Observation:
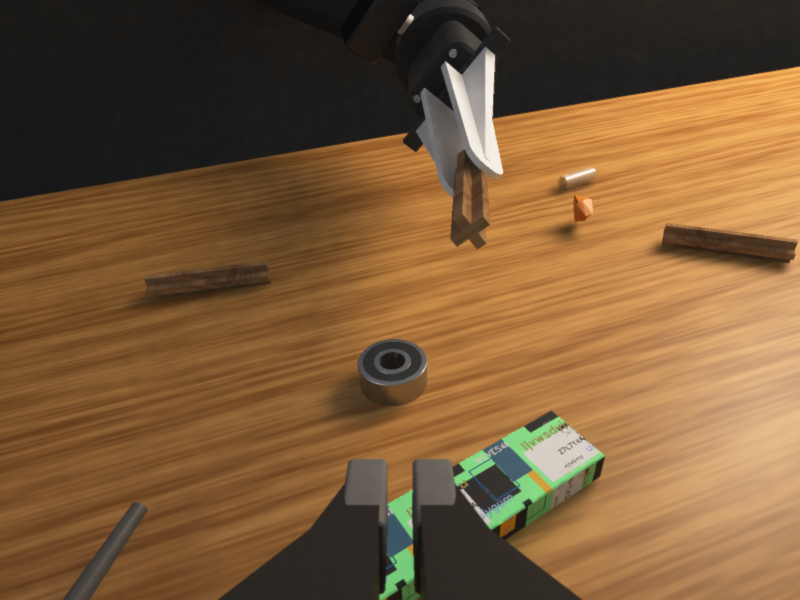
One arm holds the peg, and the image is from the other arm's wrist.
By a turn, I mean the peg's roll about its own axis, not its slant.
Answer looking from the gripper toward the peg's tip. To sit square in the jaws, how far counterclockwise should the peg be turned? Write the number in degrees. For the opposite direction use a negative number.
-11.8

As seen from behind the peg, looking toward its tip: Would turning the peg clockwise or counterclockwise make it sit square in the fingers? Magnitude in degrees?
Clockwise, 11.8°
